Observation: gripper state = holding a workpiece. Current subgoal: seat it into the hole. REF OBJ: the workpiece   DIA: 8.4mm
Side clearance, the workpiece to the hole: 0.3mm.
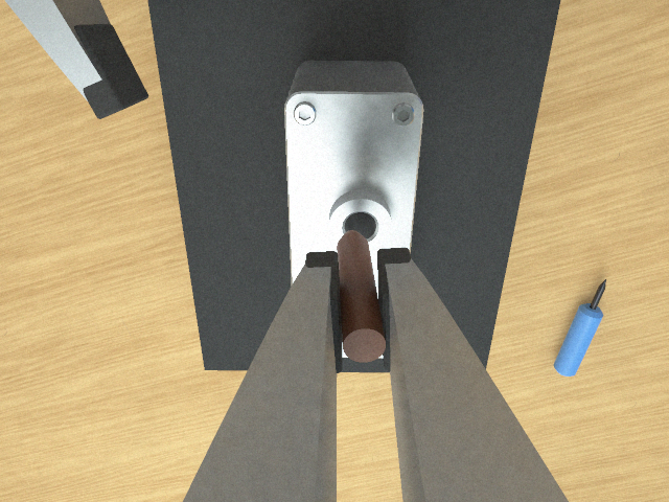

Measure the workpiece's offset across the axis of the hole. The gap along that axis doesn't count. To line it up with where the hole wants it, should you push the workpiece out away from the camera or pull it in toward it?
Push out
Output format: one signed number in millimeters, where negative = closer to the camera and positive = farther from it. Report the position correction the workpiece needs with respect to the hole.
1.9
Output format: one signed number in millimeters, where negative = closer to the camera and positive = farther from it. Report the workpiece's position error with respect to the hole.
-1.9
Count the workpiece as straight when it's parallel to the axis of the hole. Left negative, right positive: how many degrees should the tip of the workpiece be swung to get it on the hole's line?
2°
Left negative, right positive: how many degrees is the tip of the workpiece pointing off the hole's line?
-2°
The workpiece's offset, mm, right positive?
-2.5 mm
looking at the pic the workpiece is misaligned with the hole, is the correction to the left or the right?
to the right
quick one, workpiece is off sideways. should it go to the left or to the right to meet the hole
to the right
